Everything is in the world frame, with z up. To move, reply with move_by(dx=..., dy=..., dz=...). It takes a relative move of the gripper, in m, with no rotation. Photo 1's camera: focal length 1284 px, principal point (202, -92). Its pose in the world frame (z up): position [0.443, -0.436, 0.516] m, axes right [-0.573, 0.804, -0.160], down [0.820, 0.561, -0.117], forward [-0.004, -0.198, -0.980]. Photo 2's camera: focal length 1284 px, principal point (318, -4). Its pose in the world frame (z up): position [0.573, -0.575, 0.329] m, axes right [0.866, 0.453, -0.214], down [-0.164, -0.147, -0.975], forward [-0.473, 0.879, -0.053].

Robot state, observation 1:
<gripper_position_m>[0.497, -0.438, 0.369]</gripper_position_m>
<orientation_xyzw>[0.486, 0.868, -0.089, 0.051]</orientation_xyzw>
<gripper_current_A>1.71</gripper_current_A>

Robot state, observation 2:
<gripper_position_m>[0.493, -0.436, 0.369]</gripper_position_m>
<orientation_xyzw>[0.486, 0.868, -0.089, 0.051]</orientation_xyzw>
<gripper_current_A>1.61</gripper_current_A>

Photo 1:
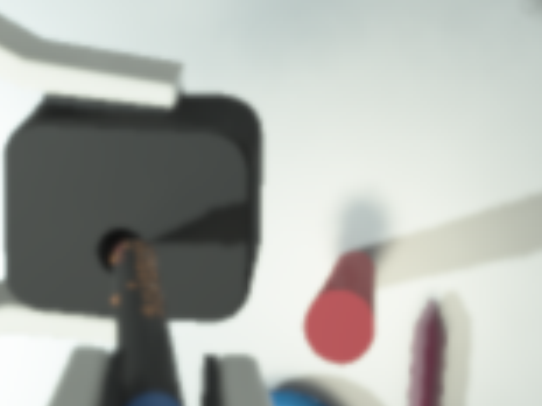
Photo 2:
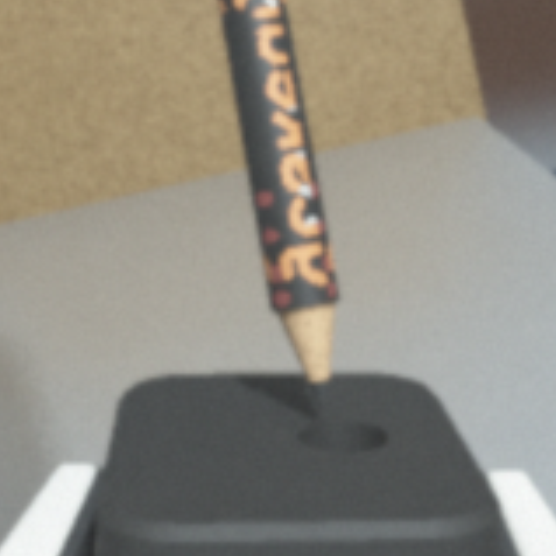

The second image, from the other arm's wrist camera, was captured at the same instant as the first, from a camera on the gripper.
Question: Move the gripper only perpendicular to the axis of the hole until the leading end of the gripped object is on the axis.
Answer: move_by(dx=0.003, dy=-0.001, dz=0.000)

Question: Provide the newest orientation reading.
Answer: [0.486, 0.868, -0.089, 0.051]
